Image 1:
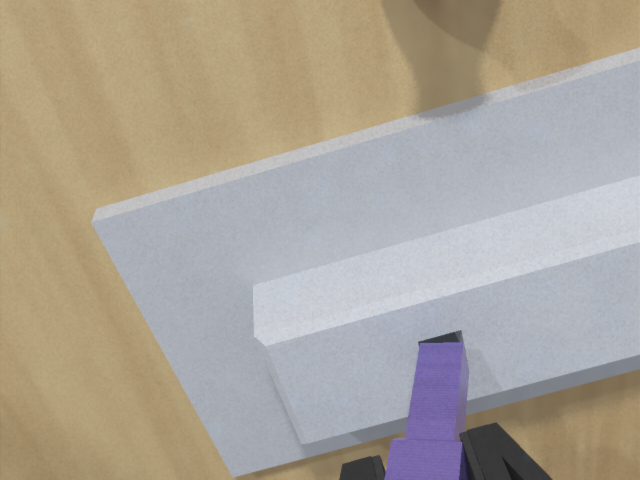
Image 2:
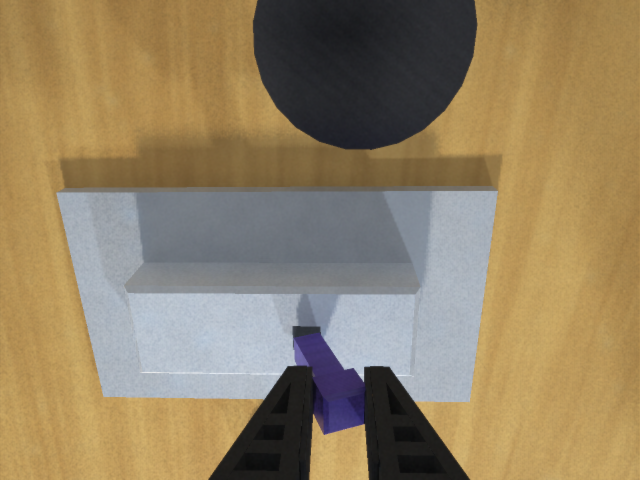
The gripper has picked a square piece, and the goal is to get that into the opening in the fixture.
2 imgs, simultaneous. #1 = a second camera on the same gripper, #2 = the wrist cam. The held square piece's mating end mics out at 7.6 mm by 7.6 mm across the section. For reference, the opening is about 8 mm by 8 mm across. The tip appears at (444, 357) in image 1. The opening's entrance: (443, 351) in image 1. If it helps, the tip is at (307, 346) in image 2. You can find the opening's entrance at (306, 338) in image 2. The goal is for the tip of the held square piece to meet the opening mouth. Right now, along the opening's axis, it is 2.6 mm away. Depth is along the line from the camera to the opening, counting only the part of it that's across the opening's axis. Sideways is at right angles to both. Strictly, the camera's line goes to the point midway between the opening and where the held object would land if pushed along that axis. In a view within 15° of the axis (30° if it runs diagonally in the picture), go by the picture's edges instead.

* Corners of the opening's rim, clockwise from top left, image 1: (417, 341), (461, 329), (467, 361), (425, 372)
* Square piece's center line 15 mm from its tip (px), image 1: (436, 428)
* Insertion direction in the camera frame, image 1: [-0.10, -0.54, 0.83]
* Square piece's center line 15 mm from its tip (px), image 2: (325, 377)
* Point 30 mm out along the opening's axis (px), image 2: (299, 413)
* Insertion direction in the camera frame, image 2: [0.04, -0.38, 0.92]
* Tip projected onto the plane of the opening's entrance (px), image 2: (307, 341)
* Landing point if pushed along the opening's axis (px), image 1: (441, 347)

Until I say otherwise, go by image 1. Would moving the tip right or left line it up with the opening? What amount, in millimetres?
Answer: 0.1 mm right

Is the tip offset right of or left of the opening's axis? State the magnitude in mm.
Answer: 0.1 mm left

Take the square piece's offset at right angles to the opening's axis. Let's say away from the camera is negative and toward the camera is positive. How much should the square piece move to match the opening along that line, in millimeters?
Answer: -1.1 mm

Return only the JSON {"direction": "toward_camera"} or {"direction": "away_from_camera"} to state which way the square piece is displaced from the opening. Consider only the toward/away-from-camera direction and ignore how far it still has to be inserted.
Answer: {"direction": "toward_camera"}

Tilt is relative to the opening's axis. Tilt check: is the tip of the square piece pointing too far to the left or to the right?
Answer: right

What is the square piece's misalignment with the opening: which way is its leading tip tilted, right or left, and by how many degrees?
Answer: Right, 21 degrees

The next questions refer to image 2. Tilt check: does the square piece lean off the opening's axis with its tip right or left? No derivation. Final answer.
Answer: Left

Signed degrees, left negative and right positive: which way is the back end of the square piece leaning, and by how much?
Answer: +21°
